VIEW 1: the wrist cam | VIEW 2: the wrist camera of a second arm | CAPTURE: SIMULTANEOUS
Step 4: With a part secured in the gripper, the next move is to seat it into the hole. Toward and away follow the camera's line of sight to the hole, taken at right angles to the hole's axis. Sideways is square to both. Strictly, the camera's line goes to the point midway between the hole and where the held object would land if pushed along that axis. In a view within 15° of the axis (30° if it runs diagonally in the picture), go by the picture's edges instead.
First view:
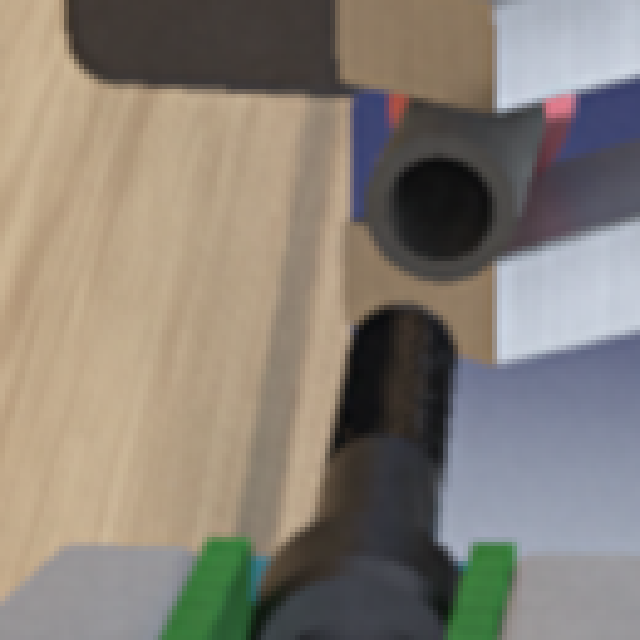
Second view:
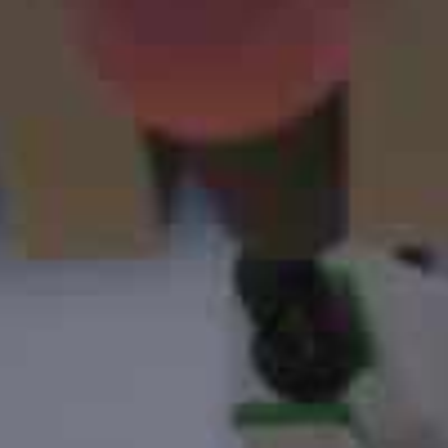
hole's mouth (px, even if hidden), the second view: (291, 185)
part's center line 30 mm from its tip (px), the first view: (365, 599)
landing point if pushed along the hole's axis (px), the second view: (238, 190)
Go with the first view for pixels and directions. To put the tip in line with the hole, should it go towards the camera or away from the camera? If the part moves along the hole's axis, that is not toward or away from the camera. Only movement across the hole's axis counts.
towards
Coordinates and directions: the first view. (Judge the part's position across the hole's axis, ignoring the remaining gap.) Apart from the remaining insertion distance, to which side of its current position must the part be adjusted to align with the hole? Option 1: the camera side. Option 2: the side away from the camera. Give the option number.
1
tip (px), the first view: (402, 352)
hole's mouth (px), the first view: (440, 209)
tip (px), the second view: (276, 271)
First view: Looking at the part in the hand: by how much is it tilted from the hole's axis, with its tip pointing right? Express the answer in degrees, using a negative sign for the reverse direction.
-4.3
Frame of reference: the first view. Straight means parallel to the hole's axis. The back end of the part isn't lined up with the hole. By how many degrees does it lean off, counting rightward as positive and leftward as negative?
+4.3°
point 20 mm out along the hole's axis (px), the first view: (399, 314)
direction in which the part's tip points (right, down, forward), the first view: [-0.05, -0.31, 0.95]
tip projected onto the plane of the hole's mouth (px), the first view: (437, 257)
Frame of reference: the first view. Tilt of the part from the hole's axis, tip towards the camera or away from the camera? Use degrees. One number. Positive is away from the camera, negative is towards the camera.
-1.1
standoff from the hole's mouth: 17.5 mm
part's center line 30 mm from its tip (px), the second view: (305, 344)
